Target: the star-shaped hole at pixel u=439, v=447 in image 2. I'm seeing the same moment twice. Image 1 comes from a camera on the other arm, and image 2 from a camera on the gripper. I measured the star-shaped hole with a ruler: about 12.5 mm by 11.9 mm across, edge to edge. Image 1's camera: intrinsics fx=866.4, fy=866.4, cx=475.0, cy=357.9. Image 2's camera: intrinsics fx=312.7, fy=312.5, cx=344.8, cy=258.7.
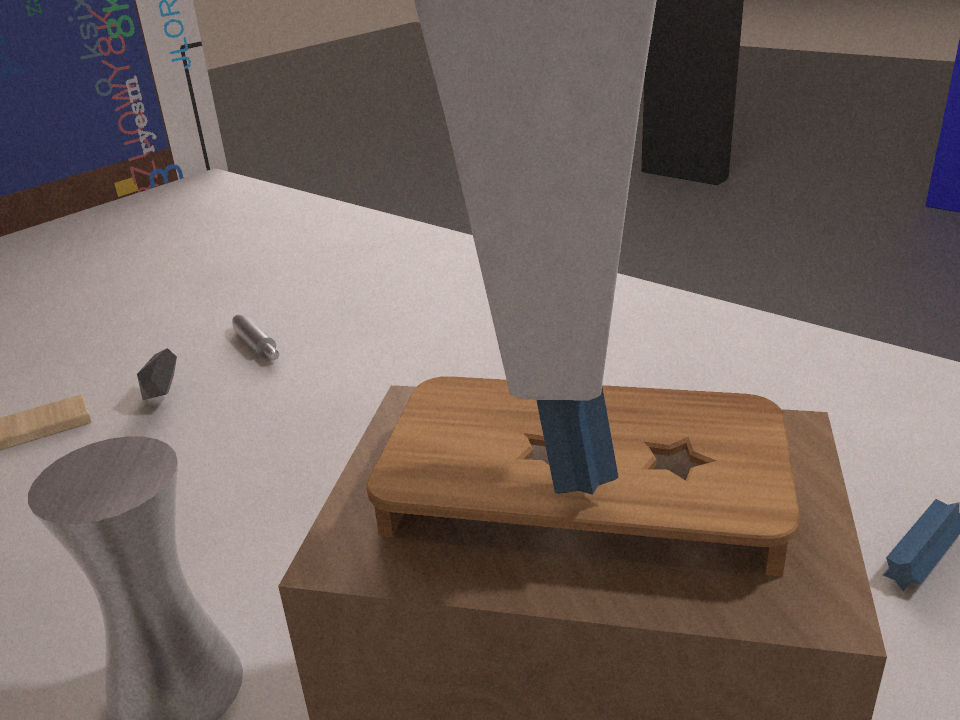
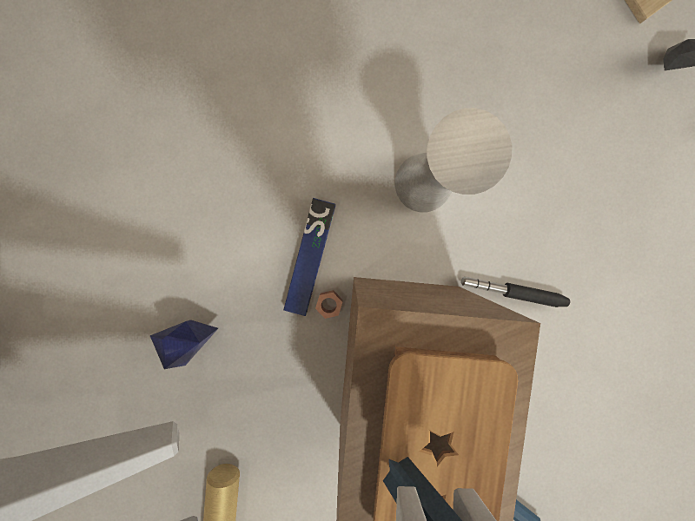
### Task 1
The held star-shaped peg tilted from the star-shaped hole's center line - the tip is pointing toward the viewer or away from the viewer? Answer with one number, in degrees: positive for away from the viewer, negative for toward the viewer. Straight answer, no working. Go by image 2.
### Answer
+6
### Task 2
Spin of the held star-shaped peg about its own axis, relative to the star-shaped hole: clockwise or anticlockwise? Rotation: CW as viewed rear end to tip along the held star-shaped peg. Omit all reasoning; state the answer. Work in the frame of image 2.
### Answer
Anticlockwise
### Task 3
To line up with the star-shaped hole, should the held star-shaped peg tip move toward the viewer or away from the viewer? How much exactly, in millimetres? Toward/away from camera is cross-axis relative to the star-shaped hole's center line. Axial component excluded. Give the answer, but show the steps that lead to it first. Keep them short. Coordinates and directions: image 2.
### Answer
Image 2: tip at [398, 472], star-shaped hole at [439, 447]
Image 1: tip at [584, 483], star-shaped hole at [550, 448]
Let g be the gap along the axis, d the offset away from image 2's camera, and s the offset to the right in image 2
s ≈ -17.2 mm
In image 2 it looks 2.2 mm out along the axis: 0.61 g + 0.79 d + 0.08 s = 2.2
In image 1 it looks 6.1 mm across the axis (right is positive): 0.97 d - 0.25 s = 6.1
Solving: g = 3.5 mm, d = 1.9 mm
Final answer: Toward, 1.9 mm
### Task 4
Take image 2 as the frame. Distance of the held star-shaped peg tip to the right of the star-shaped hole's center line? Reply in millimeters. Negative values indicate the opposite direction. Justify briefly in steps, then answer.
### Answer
Tip at [398, 472], star-shaped hole at [439, 447]
Gap along the axis ≈ 3.6 mm
Pushed straight in, it lands at [396, 464]
Its miss has a component of 46.4 px to the left
Scale that way ≈ 2.7 px/mm
Offset = 46.4 / 2.7 = 17.2 mm
Final answer: -17.2
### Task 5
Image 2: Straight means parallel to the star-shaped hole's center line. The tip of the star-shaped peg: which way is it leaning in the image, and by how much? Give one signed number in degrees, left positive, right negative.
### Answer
16°
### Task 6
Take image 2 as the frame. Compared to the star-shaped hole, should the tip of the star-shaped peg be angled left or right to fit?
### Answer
Right.
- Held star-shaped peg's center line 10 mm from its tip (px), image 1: [575, 433]
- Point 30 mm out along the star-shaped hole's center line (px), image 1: [547, 316]
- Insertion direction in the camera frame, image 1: [0.06, 0.87, 0.49]
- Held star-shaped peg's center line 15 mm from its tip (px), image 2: [417, 498]
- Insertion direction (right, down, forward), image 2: [0.01, -0.07, 1.00]
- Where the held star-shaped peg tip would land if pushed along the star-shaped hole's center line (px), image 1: [584, 498]
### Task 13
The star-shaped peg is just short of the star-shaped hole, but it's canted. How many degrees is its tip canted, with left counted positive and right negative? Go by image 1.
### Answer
-10°
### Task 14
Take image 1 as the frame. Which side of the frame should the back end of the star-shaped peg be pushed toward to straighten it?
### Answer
Right
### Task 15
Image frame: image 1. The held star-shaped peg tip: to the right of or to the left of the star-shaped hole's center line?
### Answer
Right
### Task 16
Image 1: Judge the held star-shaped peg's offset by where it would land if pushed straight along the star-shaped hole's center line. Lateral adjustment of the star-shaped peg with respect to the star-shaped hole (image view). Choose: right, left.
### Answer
Left
